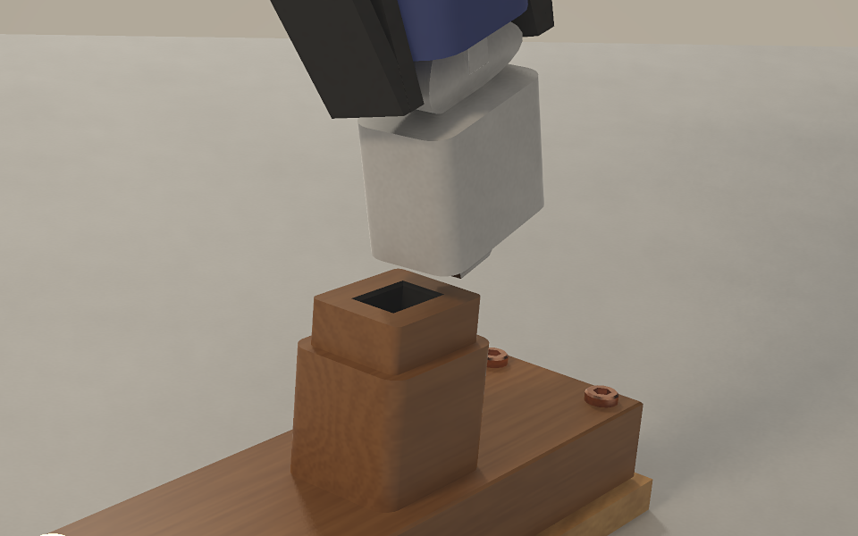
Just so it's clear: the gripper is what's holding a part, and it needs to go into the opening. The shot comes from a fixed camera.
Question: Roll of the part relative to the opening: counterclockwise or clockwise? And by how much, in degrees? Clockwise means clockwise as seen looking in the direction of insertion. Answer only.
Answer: counterclockwise, 3°
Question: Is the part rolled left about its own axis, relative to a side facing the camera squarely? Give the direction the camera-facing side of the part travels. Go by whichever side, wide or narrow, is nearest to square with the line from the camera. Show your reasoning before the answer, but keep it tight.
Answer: Across its tip, its midline runs from [449, 260] to [475, 267]
Square to the camera, that would run from [446, 264] to [477, 262]
So it's rolled about 36° left
=> yes
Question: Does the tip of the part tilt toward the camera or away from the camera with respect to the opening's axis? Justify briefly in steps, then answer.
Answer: If it were straight, the part would be seen about 71° from end-on
It's seen about 61° from end-on
Its back end leans 71 - 61 = 10° toward the camera, so its tip points away from the camera
=> away
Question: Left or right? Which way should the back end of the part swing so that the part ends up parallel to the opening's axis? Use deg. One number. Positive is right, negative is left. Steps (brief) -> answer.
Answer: Tip at [462, 263]
30 mm back along its center line: [448, 88]
If it were straight, that would be at [479, 76]
The difference has a component of 29.4 px left
At about 6.68 px/mm, that's 29.4 / 6.68 = 4.4 mm
Its back end leans asin(4.4 / 30) = 8° that way, so its tip points right
=> +8
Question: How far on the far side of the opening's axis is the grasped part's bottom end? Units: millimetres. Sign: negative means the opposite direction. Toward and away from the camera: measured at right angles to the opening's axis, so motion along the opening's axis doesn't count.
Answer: +10.2
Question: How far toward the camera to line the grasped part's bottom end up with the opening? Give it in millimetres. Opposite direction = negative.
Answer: +10.2
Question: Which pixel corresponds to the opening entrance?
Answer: [398, 296]
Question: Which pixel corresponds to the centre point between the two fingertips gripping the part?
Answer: [446, 71]
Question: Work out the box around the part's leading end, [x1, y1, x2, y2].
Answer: [434, 249, 489, 278]
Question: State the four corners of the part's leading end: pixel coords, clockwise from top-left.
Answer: [434, 271], [463, 249], [489, 255], [461, 278]
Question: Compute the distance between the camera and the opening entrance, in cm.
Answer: 25.3 cm
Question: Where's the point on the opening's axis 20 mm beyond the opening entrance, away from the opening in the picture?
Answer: [408, 169]
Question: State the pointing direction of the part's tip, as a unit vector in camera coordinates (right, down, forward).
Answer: [0.08, 0.87, 0.49]
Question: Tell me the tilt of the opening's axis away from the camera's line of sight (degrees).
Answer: 70°
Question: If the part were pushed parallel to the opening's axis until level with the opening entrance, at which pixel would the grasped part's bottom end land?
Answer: [460, 279]
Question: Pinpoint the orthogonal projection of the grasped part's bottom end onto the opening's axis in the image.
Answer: [399, 280]
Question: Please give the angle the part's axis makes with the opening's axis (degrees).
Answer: 14°
